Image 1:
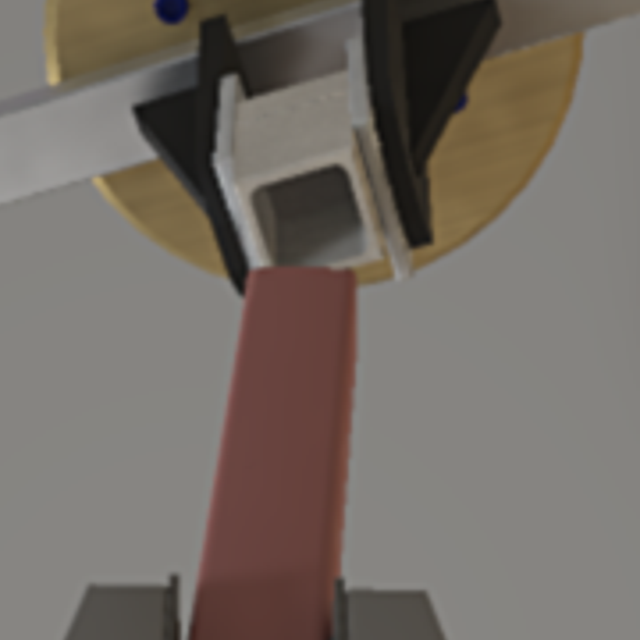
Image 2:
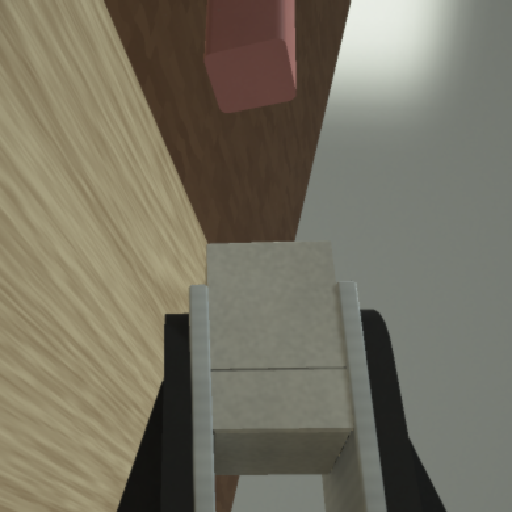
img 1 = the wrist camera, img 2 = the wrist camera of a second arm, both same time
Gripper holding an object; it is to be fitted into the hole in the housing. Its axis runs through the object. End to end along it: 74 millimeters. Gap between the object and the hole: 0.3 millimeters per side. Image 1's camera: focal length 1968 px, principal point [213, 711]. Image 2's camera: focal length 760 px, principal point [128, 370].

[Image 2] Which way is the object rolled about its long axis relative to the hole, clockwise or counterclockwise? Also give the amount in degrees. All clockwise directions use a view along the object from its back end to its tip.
Clockwise, 16°

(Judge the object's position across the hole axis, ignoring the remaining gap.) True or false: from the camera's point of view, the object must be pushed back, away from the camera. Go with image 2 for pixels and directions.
True

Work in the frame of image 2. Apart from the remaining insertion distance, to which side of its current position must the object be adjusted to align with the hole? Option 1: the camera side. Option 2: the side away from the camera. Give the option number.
2

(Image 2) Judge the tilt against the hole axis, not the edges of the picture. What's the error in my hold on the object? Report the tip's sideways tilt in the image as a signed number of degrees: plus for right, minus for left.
-4°

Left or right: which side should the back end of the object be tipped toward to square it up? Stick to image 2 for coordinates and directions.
Left
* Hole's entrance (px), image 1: [309, 221]
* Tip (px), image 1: [303, 316]
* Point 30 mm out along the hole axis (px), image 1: [311, 345]
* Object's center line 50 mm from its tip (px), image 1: [268, 607]
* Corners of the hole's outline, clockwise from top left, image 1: [246, 189], [345, 160], [372, 252], [275, 279]
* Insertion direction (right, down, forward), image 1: [0.03, -0.62, 0.78]
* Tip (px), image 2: [251, 78]
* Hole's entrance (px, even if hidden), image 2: [262, 274]
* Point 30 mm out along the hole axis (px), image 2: [250, 97]
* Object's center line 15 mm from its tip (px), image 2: [252, 4]
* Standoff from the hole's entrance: 30.1 mm
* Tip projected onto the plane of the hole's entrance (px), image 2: [264, 258]
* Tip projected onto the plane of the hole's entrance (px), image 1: [302, 194]
